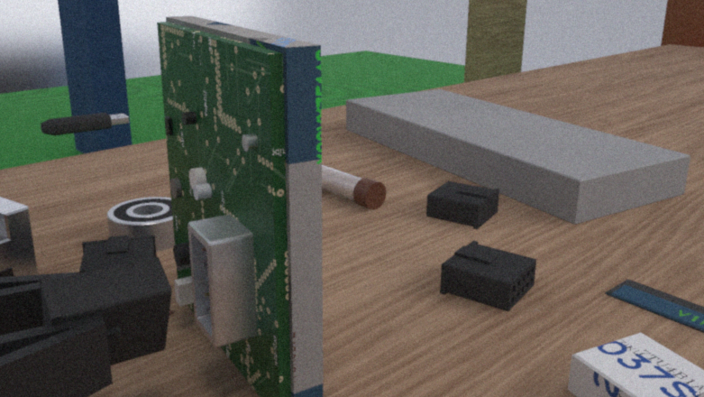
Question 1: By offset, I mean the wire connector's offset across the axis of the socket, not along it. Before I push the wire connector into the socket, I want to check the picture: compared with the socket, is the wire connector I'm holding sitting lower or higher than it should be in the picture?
lower

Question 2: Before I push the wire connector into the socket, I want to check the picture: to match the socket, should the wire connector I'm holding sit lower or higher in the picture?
higher

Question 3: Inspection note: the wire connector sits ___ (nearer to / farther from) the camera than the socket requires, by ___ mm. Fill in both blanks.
Nearer to, 2 mm
